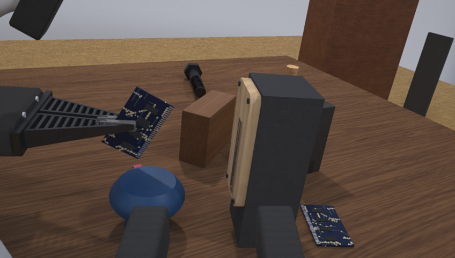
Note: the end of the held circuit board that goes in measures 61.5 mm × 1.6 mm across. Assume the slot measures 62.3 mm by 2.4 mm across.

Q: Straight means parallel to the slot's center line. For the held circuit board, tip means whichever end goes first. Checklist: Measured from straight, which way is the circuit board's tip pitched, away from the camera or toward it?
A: The tip is pitched 18.6° away from the camera.
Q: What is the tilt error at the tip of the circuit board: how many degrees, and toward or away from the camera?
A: 18.6° away from the camera
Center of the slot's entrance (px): (235, 156)
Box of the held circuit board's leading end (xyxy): [139, 107, 173, 158]
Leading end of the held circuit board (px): (155, 133)
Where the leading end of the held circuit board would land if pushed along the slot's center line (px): (229, 136)
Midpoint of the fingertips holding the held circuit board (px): (136, 124)
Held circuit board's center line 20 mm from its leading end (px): (136, 123)
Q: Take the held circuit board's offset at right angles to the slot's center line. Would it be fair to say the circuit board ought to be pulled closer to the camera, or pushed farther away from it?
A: pulled
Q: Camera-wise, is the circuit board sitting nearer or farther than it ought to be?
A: farther
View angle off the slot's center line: 78.7 degrees
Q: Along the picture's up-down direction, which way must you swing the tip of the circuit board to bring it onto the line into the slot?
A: Upward
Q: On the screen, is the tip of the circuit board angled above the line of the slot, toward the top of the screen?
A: No
